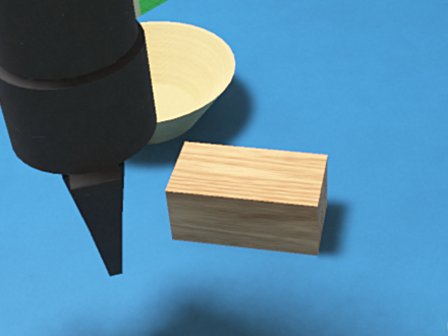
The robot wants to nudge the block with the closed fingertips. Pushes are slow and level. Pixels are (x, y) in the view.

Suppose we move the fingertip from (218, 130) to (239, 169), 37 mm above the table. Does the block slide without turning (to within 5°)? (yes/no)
no
